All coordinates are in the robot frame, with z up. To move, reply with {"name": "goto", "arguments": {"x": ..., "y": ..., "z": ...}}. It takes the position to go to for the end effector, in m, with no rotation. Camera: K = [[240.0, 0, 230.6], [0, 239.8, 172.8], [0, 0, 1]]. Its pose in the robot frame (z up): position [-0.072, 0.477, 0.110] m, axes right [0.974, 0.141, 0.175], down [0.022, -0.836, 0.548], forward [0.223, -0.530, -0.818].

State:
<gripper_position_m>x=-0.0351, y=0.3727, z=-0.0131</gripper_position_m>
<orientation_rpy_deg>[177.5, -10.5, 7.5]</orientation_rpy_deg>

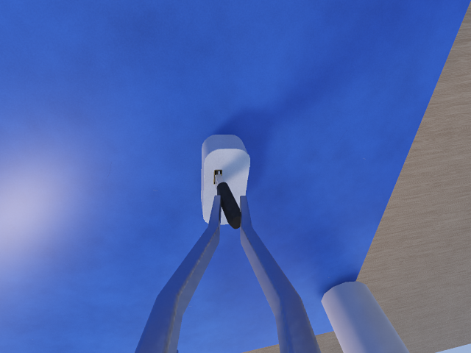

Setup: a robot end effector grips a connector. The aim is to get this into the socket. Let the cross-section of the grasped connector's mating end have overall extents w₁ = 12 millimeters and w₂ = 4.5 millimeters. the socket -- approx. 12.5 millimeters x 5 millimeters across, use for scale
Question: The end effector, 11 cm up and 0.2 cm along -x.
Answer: {"name": "goto", "arguments": {"x": -0.0371, "y": 0.3727, "z": 0.0969}}

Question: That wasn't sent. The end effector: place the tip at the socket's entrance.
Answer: {"name": "goto", "arguments": {"x": -0.0352, "y": 0.3747, "z": -0.0151}}
